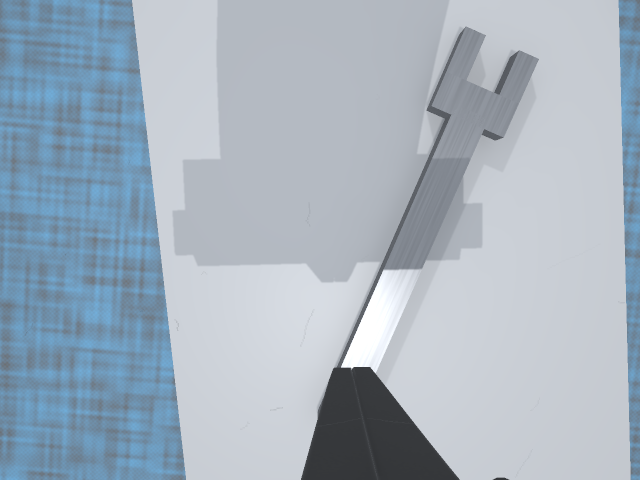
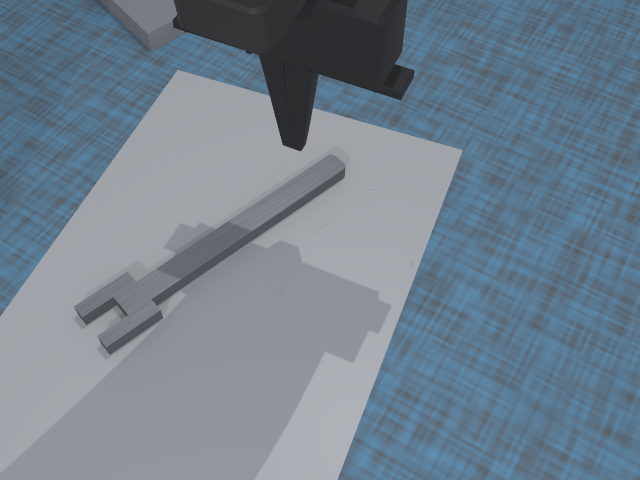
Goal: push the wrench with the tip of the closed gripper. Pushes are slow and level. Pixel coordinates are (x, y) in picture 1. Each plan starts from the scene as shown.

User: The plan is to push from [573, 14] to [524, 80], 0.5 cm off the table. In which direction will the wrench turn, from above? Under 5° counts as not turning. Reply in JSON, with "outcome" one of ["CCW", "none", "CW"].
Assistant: {"outcome": "none"}

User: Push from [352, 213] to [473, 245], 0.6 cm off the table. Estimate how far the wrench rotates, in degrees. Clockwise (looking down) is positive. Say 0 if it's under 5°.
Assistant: -23

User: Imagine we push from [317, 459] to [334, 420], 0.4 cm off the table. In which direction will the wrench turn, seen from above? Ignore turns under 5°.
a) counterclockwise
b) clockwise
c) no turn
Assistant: c

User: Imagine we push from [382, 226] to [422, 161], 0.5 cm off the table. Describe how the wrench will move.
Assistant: It slides along with almost no turn.

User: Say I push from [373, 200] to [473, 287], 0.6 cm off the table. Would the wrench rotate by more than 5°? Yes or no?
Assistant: Yes

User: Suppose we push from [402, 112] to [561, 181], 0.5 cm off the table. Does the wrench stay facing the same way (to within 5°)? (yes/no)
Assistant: no

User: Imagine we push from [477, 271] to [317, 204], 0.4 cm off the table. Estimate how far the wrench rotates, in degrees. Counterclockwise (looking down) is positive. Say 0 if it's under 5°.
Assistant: -36

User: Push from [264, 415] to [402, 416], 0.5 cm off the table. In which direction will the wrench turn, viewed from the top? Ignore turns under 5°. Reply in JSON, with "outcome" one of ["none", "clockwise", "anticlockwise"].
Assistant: {"outcome": "anticlockwise"}

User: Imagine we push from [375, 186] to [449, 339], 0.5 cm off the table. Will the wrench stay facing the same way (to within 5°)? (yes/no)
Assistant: no

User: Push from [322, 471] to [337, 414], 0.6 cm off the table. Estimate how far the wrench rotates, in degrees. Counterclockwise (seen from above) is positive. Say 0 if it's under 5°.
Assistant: 0
